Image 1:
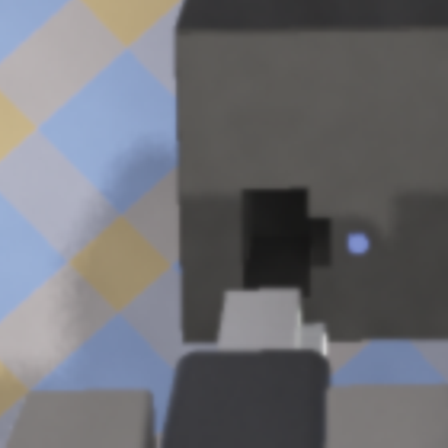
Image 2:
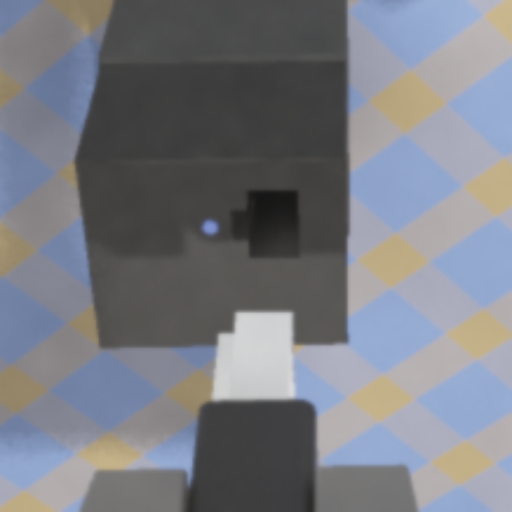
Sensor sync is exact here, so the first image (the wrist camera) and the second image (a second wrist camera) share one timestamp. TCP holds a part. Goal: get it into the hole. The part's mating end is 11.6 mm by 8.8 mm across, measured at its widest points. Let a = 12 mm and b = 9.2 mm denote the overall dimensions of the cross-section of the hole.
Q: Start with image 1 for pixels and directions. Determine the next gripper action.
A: It's lined up and straight, so slide it straight in.

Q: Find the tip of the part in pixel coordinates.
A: [264, 349]

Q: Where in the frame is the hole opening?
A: [275, 243]

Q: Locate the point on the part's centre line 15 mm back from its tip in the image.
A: [254, 439]

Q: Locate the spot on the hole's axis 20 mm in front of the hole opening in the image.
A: [265, 338]

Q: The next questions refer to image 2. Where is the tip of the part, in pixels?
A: [266, 346]

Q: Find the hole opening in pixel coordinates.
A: [273, 224]

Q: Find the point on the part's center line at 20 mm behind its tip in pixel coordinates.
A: [257, 485]

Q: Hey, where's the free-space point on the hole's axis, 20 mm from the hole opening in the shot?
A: [266, 334]

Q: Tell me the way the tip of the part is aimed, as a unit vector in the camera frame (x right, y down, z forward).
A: [-0.02, -0.49, 0.87]

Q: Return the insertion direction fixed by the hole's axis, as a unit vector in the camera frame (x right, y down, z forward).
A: [-0.02, -0.49, 0.87]

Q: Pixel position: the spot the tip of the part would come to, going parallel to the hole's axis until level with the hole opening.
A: [273, 224]

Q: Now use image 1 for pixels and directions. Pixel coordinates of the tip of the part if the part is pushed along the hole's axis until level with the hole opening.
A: [275, 244]
